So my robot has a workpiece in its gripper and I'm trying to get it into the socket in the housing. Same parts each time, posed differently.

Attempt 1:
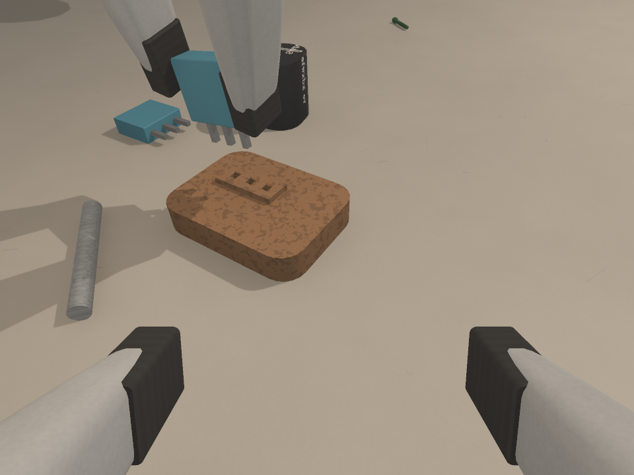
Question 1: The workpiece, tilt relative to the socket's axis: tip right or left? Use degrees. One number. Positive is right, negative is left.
6
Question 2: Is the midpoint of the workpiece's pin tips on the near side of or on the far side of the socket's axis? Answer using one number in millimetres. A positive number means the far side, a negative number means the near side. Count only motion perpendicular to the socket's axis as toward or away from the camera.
2.4
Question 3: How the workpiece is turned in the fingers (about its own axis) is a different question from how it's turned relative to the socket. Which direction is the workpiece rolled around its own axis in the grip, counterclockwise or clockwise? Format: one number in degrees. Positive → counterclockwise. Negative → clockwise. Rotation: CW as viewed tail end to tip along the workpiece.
0
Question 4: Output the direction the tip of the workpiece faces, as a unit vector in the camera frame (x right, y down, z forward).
[0.13, 0.78, 0.61]

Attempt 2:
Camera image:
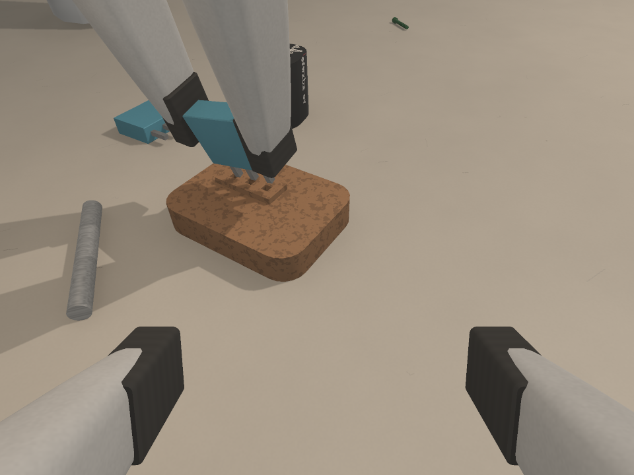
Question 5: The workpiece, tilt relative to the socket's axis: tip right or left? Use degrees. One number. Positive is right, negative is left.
17
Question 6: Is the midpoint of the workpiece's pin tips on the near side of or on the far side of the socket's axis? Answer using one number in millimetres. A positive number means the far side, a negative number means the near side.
-3.4
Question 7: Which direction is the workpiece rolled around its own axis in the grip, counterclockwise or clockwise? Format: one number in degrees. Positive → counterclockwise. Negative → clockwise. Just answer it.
4
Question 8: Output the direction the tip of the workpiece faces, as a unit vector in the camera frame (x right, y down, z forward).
[0.28, 0.61, 0.74]

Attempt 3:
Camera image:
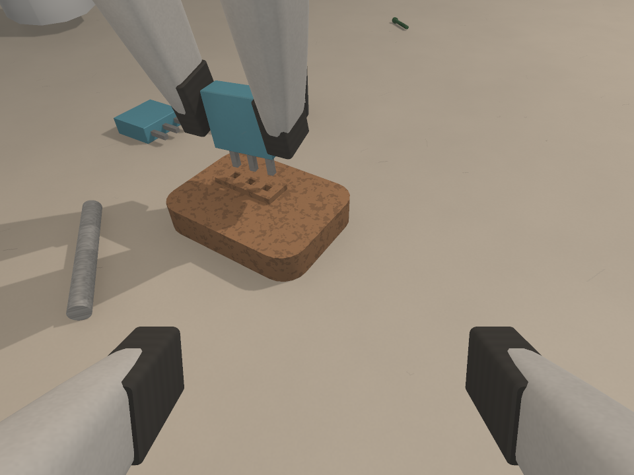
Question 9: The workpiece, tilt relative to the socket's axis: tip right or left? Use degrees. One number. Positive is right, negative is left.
3
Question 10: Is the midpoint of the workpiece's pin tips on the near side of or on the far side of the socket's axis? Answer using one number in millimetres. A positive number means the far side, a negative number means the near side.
-1.7
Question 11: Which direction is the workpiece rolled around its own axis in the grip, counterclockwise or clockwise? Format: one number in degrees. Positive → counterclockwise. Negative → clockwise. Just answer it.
0
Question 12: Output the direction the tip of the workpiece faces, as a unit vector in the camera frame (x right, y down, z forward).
[0.06, 0.74, 0.67]

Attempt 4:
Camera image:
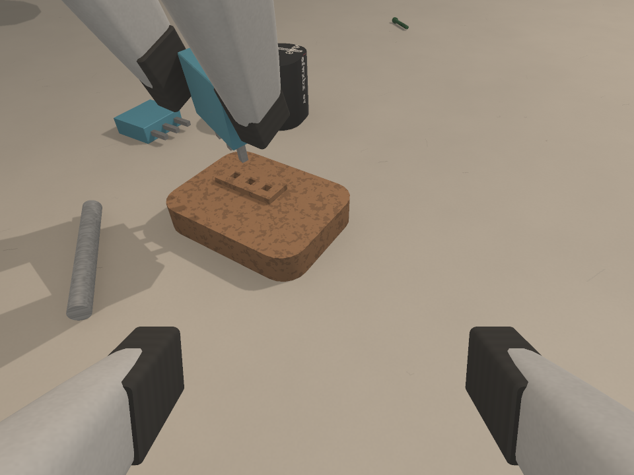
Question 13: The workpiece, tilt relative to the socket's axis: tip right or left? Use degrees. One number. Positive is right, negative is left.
4
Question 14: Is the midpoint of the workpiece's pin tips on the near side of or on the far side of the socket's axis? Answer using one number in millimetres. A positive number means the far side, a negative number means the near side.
-6.7
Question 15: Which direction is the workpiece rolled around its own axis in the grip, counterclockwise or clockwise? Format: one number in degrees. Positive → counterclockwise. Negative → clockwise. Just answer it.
-20
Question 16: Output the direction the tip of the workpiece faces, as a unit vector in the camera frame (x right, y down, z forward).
[0.03, 0.61, 0.79]

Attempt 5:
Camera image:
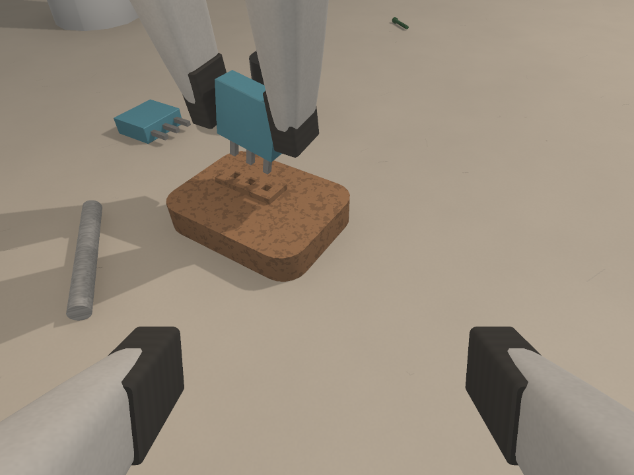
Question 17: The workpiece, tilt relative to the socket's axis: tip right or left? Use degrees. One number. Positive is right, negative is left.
-8
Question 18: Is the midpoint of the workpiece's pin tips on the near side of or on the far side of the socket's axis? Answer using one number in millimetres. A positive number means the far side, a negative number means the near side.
1.9
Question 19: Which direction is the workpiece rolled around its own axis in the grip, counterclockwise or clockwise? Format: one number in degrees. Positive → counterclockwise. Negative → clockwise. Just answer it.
0
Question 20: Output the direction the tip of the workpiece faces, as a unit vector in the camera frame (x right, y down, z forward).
[-0.16, 0.66, 0.74]

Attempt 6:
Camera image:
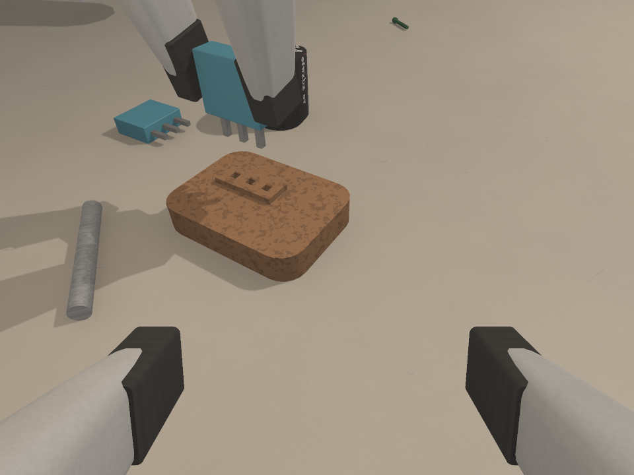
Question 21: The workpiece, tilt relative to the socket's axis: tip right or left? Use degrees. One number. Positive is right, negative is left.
0
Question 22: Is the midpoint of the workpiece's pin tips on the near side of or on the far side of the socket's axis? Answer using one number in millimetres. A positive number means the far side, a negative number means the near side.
0.0
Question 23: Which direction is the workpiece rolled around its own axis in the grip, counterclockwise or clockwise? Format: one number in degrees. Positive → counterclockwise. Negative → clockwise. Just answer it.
0
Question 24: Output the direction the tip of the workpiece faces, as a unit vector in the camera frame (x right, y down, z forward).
[0.01, 0.74, 0.68]

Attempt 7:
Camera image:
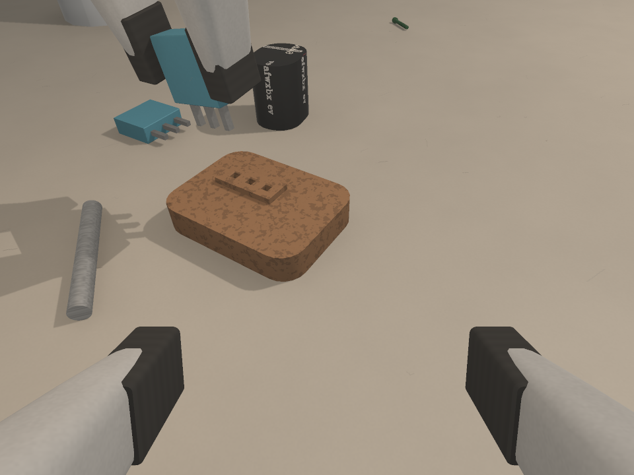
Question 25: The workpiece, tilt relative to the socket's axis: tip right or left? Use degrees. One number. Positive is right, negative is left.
8
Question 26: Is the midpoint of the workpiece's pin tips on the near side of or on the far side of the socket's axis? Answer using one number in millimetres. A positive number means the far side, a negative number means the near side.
2.4
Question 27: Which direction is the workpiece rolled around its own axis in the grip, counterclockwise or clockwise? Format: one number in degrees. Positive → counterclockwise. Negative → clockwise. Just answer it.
-2
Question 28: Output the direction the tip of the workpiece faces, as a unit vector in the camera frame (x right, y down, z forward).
[0.17, 0.80, 0.58]

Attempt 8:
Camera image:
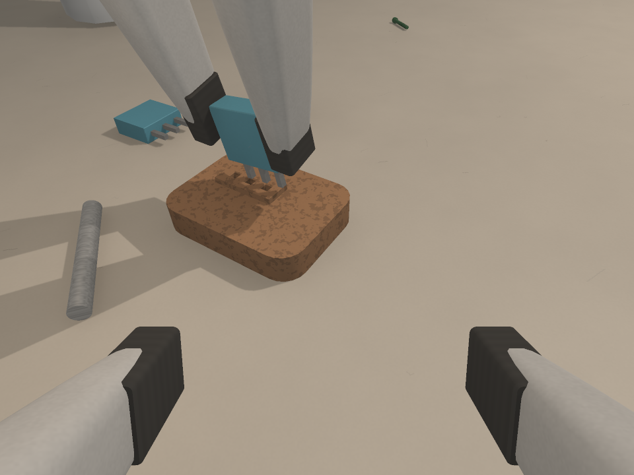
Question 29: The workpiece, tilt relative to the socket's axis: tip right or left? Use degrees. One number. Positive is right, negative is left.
9
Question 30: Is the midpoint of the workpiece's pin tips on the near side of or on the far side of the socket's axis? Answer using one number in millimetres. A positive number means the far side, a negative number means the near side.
-4.2
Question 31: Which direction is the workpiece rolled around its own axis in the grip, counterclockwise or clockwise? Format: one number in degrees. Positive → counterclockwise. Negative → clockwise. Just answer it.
-2
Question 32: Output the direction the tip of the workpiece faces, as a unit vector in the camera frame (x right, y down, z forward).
[0.17, 0.73, 0.66]
